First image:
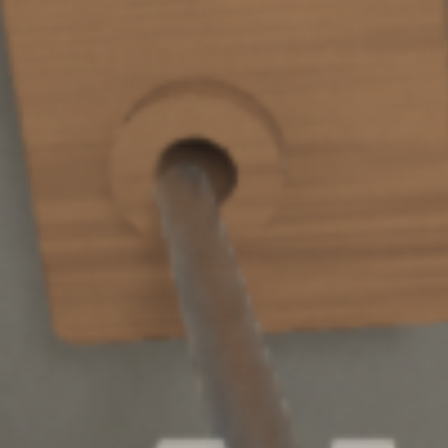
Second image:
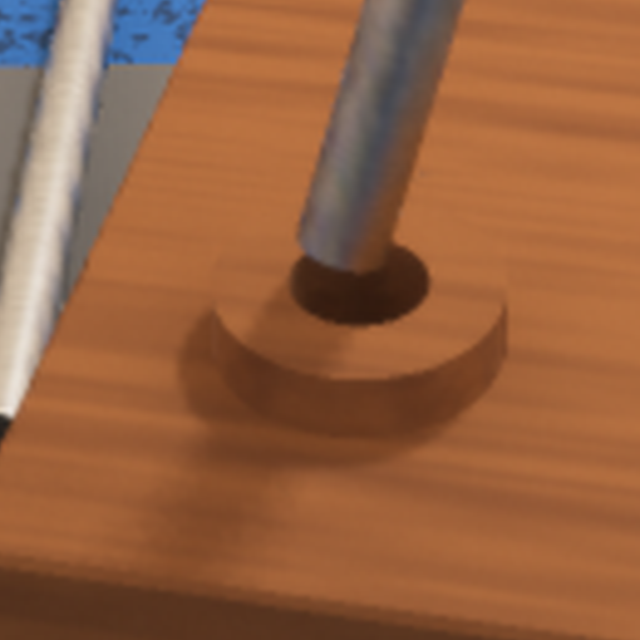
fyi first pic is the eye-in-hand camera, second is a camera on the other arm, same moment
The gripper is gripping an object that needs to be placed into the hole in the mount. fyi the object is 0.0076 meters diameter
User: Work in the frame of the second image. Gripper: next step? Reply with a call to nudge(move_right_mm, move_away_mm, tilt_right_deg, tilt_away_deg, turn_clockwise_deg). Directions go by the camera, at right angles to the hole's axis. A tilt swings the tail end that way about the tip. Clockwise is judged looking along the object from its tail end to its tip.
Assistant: nudge(1.5, 0.3, -15, -8, 0)
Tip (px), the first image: [183, 191]
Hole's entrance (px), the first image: [196, 174]
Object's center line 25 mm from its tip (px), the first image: [197, 241]
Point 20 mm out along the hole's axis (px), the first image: [175, 243]
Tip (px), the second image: [341, 246]
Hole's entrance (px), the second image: [359, 280]
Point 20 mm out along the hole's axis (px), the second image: [359, 72]
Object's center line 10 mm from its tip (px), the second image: [373, 136]
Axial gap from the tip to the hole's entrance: 0.4 cm
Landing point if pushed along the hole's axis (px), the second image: [341, 283]
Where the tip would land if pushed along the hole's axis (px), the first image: [186, 179]
